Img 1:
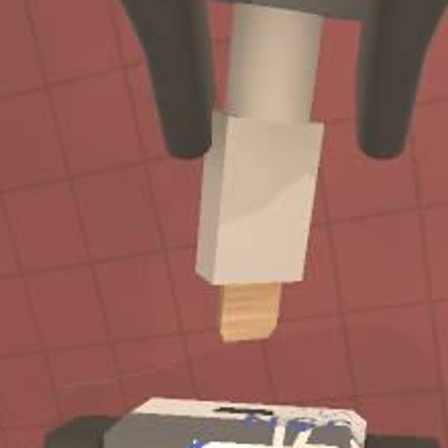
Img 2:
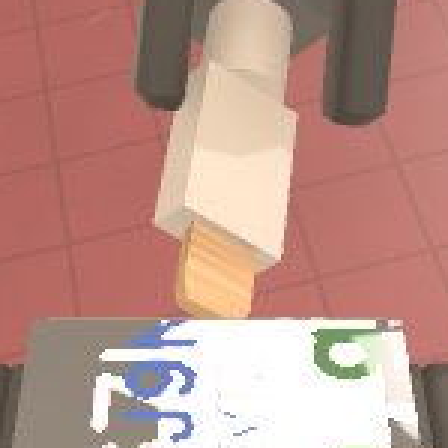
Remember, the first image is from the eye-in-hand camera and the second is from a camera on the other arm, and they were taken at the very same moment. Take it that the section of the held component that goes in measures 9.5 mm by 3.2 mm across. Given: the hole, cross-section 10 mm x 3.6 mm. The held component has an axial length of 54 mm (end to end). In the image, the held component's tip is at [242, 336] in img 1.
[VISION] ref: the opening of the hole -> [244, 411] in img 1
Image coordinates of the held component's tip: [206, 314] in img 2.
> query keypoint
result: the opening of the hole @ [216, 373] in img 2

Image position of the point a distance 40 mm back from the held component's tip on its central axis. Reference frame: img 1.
[275, 46]
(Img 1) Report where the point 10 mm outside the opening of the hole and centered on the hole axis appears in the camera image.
[245, 345]
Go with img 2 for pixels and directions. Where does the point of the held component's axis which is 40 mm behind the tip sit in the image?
[247, 47]
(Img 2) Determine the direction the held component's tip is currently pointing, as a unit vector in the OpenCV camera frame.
[-0.13, 0.69, -0.71]
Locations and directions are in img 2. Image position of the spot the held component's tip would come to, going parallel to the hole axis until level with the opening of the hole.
[205, 393]
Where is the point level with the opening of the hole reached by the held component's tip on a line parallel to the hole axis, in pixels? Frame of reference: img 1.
[241, 406]
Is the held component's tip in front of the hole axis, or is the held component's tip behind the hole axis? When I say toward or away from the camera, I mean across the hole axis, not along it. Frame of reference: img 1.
behind
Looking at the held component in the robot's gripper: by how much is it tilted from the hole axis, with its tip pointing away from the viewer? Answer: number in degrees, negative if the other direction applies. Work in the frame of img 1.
+14
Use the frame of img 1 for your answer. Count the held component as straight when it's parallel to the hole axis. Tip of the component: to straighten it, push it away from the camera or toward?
Toward
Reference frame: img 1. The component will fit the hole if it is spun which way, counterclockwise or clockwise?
clockwise
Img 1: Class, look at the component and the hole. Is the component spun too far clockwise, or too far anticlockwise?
anticlockwise
